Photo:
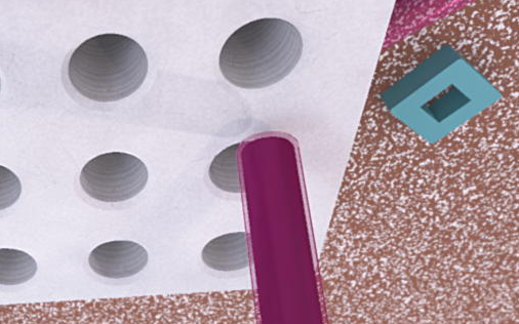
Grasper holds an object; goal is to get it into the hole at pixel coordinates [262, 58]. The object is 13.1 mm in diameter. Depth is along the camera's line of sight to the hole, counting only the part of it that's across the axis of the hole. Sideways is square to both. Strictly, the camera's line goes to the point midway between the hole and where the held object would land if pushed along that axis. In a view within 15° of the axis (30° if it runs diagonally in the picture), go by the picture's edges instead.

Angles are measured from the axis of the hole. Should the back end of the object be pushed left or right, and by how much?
Right, 11.7°
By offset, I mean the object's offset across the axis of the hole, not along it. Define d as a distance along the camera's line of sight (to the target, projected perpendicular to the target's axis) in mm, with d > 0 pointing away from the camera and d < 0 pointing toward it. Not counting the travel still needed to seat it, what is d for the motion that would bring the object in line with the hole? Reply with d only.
-17.0
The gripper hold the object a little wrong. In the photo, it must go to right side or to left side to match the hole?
Right side
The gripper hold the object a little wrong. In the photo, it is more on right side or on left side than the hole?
Left side
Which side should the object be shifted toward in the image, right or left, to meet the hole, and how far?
Right, 5.9 mm
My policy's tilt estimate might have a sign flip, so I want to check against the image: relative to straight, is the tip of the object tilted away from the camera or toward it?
The tip is tilted toward the camera.
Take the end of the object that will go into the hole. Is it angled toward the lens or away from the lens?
Toward the lens
